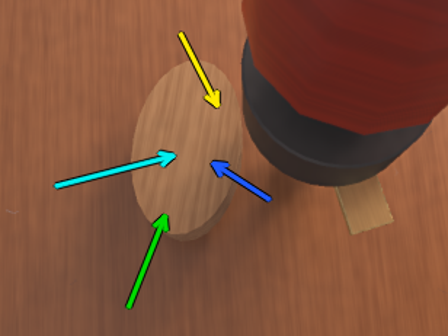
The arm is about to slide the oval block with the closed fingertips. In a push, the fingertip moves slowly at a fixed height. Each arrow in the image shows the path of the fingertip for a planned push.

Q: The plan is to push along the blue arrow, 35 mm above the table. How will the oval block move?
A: It slides along with almost no turn.

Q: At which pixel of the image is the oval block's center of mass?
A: [190, 152]
